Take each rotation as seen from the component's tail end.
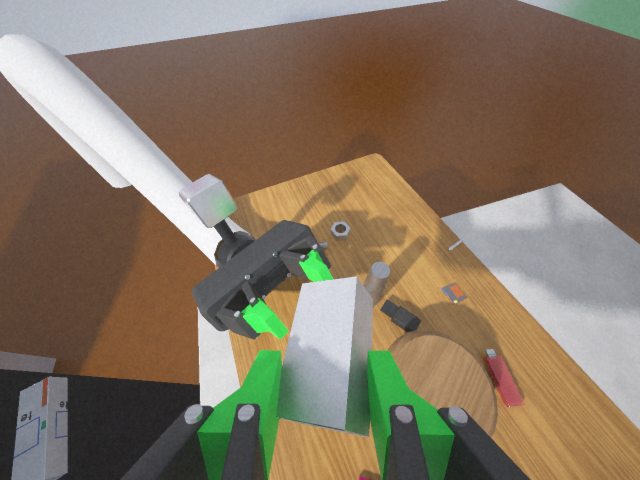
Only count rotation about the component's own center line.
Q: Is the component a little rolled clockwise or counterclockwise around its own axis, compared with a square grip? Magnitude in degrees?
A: counterclockwise, 28°

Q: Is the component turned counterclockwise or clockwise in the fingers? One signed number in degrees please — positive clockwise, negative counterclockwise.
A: -28
